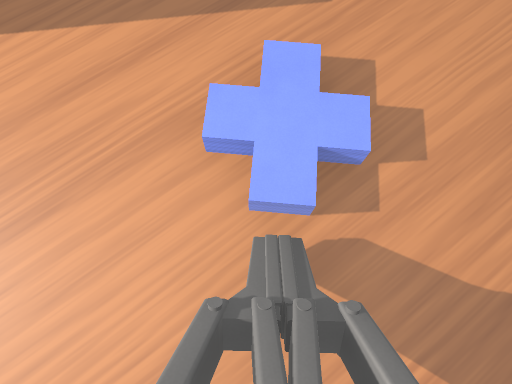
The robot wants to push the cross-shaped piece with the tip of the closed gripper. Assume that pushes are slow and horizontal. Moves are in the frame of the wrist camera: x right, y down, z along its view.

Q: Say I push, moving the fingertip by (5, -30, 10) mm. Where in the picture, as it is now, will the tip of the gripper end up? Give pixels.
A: (286, 180)

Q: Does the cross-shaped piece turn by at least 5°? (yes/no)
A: no

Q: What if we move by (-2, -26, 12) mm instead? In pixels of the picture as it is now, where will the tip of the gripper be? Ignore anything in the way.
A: (270, 189)

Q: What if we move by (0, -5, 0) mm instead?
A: (276, 239)
